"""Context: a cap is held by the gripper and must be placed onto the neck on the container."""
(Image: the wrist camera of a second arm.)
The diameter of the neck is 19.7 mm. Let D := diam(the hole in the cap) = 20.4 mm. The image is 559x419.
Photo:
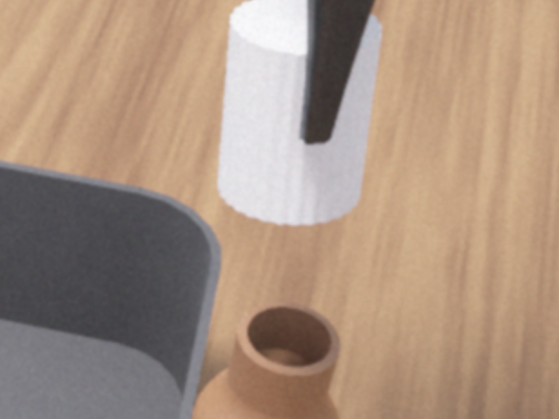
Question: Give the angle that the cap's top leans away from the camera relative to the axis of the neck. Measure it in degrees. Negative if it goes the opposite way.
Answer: 9.3

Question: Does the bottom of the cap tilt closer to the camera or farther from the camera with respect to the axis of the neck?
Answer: closer

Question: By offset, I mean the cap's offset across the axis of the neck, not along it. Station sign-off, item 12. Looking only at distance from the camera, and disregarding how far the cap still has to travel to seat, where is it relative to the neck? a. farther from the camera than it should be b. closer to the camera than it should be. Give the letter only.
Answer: b

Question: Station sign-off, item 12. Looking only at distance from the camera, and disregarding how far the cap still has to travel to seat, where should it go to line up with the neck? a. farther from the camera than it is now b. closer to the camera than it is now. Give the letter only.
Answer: a

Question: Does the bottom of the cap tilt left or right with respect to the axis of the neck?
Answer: right
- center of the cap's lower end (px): [288, 188]
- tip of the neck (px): [289, 336]
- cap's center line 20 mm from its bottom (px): [299, 84]
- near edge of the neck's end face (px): [281, 372]
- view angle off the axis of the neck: 46.3°
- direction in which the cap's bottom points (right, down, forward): [0.00, 0.84, 0.55]
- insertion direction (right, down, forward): [-0.05, 0.72, 0.69]
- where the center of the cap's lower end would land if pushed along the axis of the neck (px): [252, 343]
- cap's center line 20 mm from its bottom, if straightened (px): [309, 96]
